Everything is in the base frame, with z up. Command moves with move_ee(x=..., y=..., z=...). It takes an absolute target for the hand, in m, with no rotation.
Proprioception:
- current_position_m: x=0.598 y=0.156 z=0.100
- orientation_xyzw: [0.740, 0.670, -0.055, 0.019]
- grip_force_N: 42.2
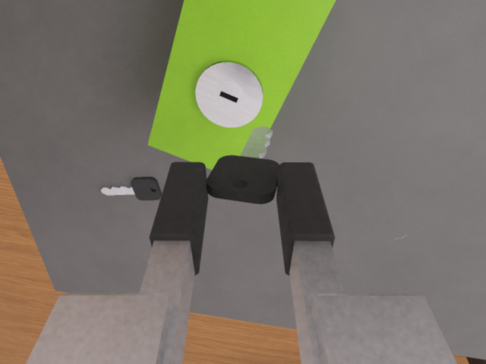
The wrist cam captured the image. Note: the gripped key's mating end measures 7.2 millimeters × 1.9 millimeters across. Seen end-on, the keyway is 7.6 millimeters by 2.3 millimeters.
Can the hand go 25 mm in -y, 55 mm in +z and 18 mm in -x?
move_ee(x=0.580, y=0.131, z=0.155)
